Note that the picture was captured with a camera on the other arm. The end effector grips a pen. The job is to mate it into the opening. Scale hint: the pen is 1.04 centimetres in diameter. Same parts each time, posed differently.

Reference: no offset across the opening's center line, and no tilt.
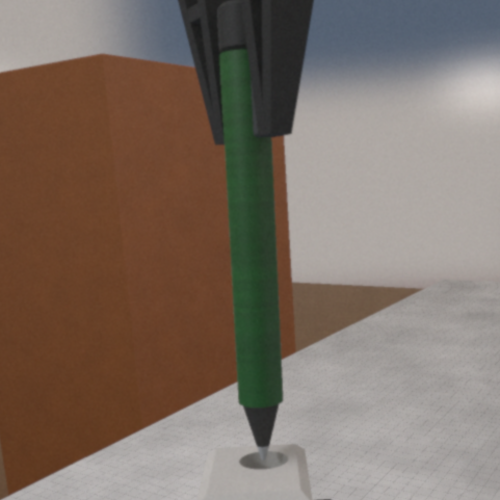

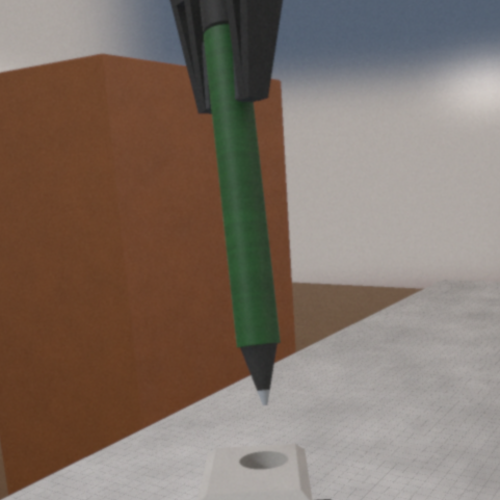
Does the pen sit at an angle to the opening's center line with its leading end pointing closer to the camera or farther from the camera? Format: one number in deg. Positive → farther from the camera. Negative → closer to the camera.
-14
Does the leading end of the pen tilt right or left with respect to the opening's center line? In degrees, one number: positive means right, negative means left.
+3
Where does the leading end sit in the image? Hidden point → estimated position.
(265, 405)
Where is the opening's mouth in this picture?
(263, 459)
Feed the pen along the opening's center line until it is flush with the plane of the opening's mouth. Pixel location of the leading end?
(267, 458)
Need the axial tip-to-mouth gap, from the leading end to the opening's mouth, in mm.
13 mm

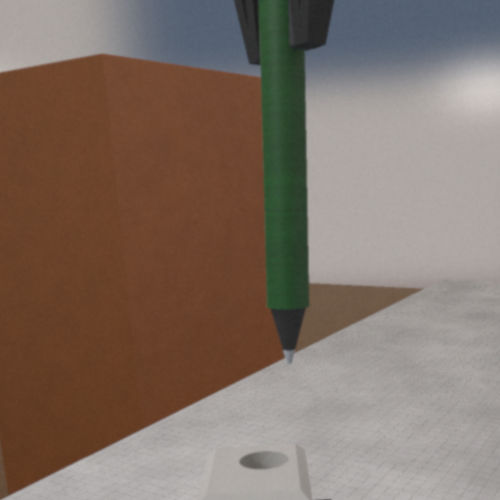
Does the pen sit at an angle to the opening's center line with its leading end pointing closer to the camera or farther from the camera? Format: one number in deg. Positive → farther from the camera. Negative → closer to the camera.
-1
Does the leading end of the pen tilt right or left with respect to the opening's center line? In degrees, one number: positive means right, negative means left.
-1
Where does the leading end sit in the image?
(289, 363)
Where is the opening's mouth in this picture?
(263, 459)
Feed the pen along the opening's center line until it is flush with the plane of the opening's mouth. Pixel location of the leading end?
(292, 443)
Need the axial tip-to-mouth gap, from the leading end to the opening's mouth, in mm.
20 mm

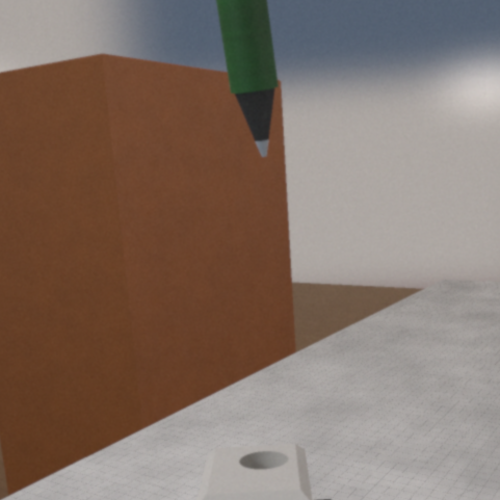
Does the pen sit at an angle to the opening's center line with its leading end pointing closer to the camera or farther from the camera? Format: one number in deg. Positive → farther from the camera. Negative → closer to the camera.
+12
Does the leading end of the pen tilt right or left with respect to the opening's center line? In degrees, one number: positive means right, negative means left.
+6
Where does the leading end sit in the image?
(264, 156)
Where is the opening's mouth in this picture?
(263, 459)
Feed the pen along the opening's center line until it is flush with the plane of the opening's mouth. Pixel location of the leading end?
(277, 455)
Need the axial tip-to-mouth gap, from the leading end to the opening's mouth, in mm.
70 mm
